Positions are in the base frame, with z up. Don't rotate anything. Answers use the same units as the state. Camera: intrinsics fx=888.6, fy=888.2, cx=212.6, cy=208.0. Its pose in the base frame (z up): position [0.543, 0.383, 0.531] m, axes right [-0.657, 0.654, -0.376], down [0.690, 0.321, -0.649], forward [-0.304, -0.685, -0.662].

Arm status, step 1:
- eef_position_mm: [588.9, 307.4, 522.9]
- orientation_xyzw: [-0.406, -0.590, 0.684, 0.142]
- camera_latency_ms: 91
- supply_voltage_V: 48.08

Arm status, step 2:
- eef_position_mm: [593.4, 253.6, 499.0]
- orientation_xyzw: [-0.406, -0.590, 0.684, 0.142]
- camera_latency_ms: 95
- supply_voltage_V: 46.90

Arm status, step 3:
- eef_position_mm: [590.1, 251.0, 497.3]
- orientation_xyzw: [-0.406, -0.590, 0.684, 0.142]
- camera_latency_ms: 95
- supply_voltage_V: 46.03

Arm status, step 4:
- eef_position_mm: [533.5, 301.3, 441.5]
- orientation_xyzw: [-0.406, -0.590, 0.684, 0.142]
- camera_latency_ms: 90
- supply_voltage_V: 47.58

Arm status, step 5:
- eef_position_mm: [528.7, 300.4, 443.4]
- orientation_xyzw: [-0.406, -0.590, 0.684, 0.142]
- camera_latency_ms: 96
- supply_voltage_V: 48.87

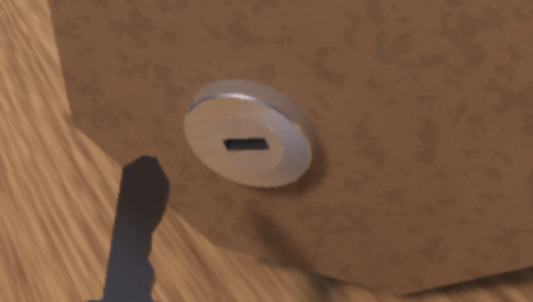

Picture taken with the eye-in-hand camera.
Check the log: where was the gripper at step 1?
[588.9, 307.4, 522.9]
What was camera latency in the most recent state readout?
96 ms
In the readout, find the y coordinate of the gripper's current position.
300.4 mm
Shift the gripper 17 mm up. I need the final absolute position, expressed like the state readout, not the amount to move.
[528.7, 300.4, 460.4]
